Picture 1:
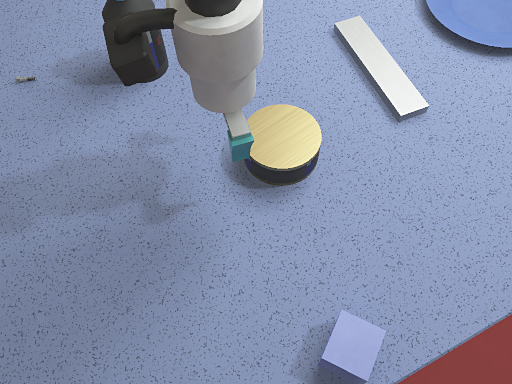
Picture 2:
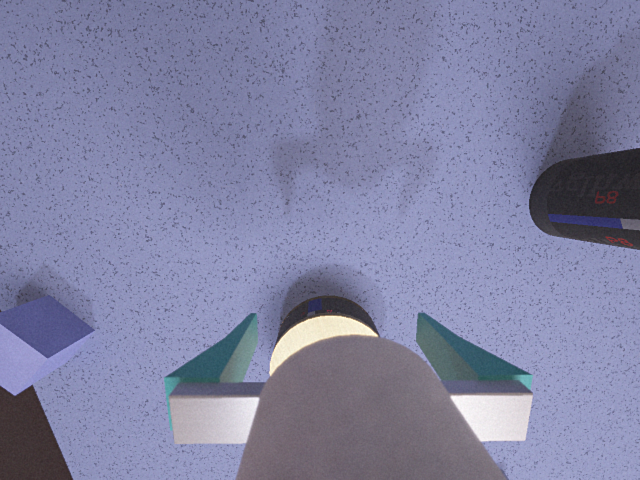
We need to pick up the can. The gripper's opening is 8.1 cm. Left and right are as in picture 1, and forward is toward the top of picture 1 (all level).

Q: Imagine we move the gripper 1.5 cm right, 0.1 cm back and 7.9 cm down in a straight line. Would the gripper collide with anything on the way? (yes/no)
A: yes
